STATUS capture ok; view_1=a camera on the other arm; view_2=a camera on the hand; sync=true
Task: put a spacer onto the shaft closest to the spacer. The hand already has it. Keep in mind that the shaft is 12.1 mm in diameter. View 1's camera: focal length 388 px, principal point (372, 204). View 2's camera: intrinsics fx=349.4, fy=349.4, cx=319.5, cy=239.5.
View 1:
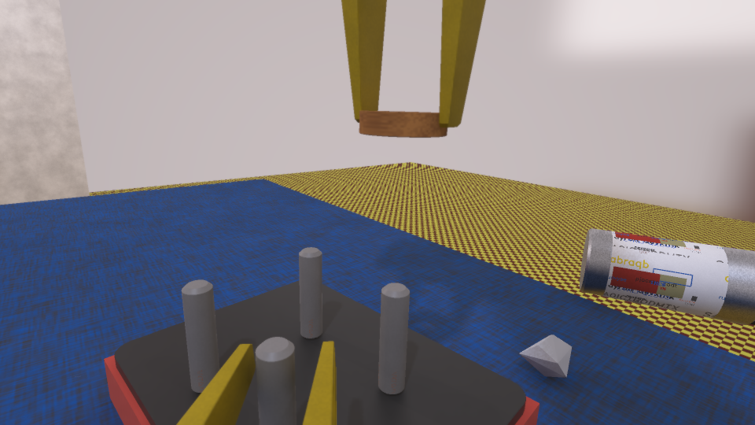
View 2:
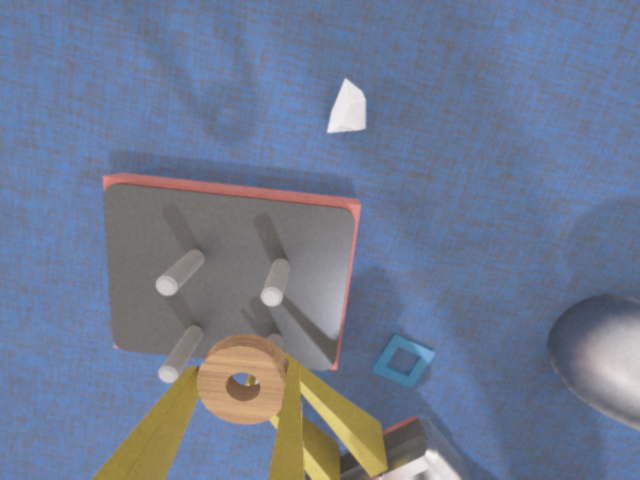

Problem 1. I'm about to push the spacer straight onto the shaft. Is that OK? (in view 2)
Yes. It's lined up and straight, so push it straight on.
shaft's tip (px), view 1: (395, 287)
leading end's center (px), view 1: (402, 134)
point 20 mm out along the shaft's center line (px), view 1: (397, 242)
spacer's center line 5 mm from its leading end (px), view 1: (403, 120)
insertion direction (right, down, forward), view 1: [-0.03, 0.97, 0.25]
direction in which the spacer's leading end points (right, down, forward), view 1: [-0.02, 0.97, 0.24]
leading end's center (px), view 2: (247, 372)
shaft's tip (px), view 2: (271, 298)
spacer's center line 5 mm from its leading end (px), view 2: (244, 380)
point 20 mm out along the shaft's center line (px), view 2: (265, 315)
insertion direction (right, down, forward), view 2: [0.01, -0.29, 0.96]
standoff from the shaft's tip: 64.1 mm
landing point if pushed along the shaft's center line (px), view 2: (271, 297)
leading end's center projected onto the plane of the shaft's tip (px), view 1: (395, 286)
